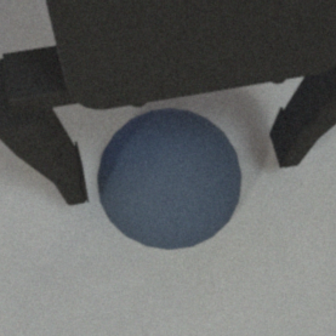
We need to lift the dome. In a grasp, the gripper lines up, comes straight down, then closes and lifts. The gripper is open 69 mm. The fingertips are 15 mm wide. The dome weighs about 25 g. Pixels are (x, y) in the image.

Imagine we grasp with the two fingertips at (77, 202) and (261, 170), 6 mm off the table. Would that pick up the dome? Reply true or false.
true
